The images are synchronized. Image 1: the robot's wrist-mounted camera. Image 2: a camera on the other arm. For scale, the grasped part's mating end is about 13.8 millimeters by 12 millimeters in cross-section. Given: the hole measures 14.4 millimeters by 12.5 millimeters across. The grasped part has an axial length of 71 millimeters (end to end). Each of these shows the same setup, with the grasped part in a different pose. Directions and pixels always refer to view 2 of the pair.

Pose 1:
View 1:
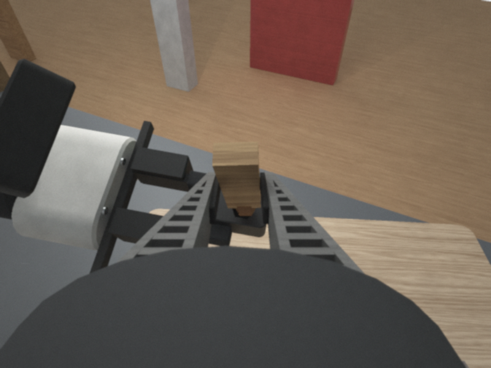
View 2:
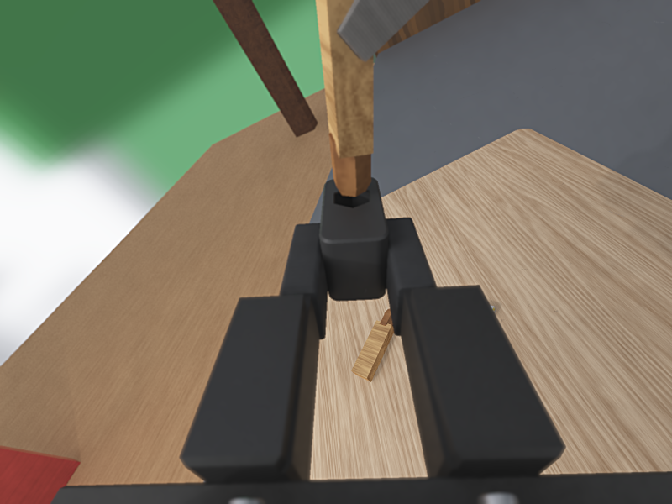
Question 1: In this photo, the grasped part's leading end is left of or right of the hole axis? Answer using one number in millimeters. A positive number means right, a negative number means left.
0.3
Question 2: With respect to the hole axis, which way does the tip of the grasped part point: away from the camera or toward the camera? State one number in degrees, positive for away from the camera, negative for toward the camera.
2
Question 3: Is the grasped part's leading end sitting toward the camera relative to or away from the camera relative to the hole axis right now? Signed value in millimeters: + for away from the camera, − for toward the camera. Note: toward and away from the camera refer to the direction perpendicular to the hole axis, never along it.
1.8
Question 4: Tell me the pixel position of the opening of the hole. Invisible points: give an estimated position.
[352, 196]
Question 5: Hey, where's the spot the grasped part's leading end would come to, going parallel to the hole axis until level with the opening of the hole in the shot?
[352, 194]

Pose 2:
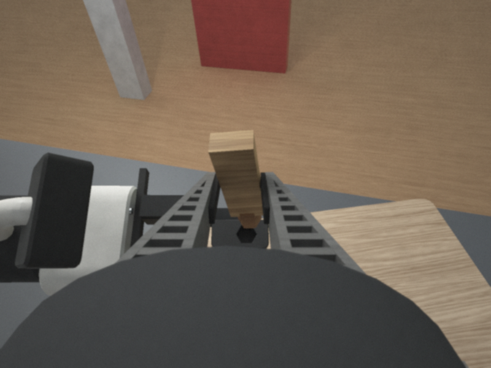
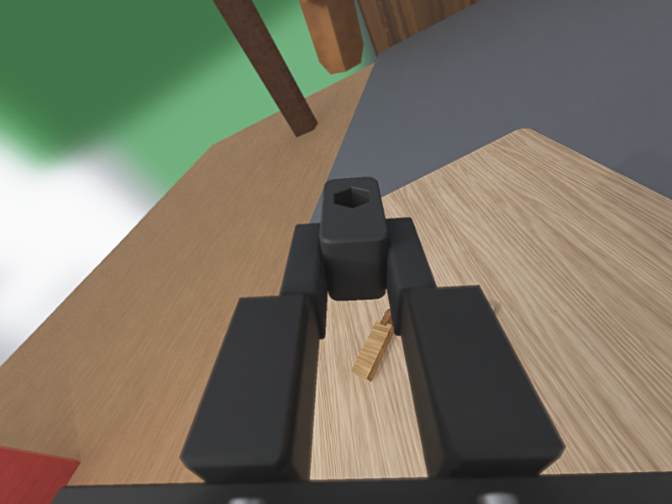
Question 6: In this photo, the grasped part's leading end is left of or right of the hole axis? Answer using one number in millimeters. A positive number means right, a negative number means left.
0.2
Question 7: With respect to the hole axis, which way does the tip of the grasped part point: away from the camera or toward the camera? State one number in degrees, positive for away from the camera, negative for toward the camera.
8
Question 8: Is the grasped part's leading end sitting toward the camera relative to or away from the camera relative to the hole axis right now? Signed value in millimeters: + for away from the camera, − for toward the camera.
2.0
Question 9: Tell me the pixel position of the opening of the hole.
[352, 196]
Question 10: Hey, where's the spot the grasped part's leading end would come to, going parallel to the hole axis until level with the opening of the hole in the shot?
[352, 194]

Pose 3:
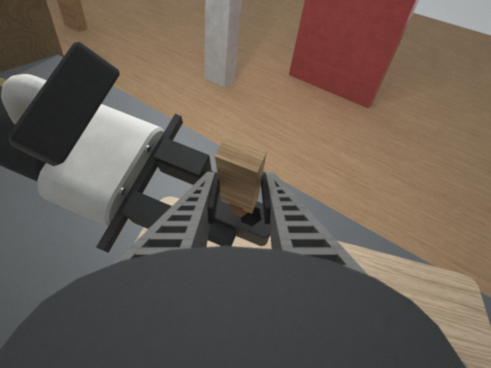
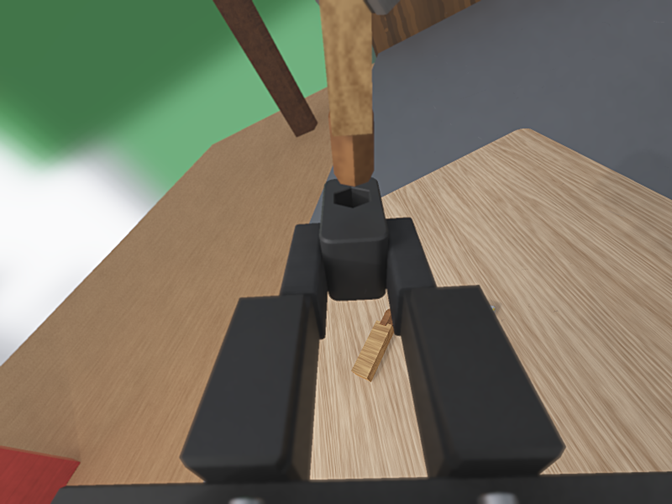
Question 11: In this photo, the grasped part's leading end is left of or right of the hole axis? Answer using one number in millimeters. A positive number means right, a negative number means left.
1.1
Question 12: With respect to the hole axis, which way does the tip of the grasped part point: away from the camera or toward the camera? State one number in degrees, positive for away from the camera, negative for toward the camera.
-1
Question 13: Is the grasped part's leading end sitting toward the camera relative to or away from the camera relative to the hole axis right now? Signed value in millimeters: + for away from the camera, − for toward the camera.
-6.8
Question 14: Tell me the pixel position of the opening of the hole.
[352, 196]
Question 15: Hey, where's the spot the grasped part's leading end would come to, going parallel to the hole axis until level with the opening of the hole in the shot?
[355, 206]
